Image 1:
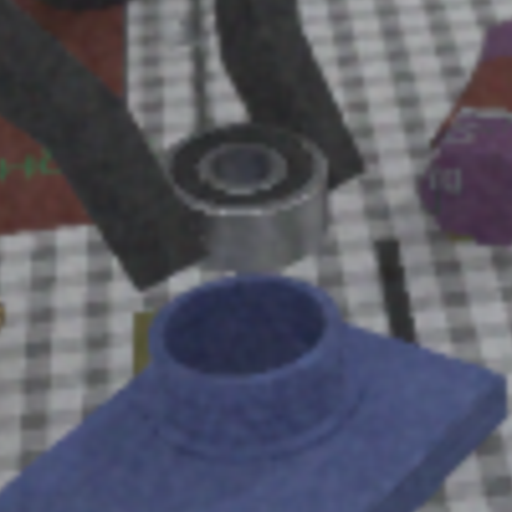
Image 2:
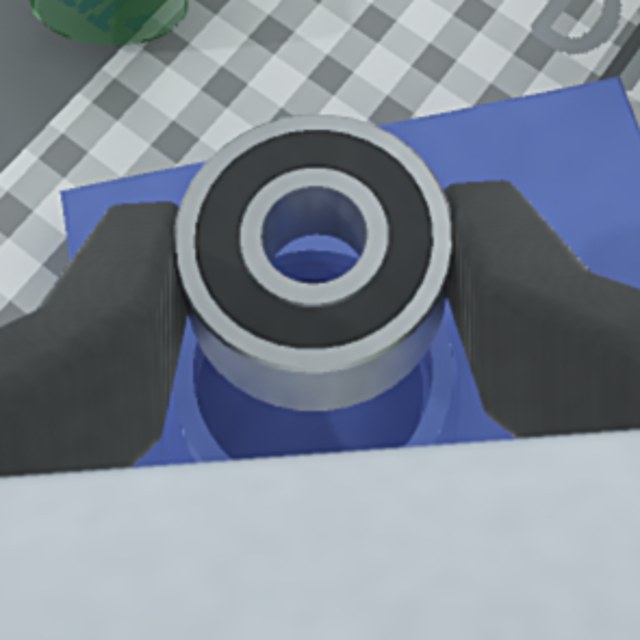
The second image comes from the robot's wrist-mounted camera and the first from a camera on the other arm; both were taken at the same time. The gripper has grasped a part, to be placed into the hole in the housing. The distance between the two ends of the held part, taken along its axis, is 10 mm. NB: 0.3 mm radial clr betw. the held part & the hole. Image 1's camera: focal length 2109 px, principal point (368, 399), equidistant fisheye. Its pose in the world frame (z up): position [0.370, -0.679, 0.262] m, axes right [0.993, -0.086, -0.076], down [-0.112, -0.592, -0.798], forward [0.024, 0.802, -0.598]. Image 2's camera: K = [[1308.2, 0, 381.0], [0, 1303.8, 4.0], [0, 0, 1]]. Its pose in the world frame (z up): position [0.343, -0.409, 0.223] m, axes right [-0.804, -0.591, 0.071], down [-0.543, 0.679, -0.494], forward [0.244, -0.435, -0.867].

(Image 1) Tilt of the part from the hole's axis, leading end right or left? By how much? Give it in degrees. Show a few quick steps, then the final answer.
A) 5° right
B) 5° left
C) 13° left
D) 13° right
Leading end at (243, 226)
10 mm back along its center line: (242, 162)
If it were straight, that would be at (235, 161)
The difference has a component of 6.9 px right
At about 7.62 px/mm, that's 6.9 / 7.62 = 0.9 mm
Its top leans asin(0.9 / 10) = 5° that way, so its leading end points left
Final answer: B
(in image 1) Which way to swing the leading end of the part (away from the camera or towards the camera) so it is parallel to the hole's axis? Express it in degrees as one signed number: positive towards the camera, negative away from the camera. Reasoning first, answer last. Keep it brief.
Leading end at (243, 226)
10 mm back along its center line: (242, 162)
If it were straight, that would be at (235, 161)
The difference has a component of 1.6 px towards the camera
At about 3.79 px/mm, that's 1.6 / 3.79 = 0.4 mm
Its top leans asin(0.4 / 10) = 2° that way, so its leading end points away from the camera
Final answer: 2
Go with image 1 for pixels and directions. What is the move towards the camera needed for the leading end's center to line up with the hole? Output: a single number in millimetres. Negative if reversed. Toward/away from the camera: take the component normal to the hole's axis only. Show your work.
Image 1: leading end at (243, 226), hole at (244, 327)
Image 2: leading end at (316, 280), hole at (313, 364)
Let g be the gap along the axis, d the offset away from image 1's camera, and s the offset to the right in image 1
s ≈ 1.7 mm
In image 1 it looks 13.4 mm out along the axis: 0.83 g + 0.56 d = 13.4
In image 2 it looks 7.0 mm out along the axis: 0.25 g - 0.84 d + 0.49 s = 7.0
Solving: g = 17.6 mm, d = -2.1 mm
Final answer: -2.1
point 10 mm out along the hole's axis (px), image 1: (236, 267)
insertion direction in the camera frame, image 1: [0.08, 0.80, 0.60]
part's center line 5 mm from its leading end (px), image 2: (315, 256)
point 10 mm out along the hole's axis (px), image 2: (316, 336)
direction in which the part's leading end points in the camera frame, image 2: [-0.02, 0.57, 0.82]
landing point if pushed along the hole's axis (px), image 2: (311, 336)
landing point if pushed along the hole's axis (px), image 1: (257, 334)
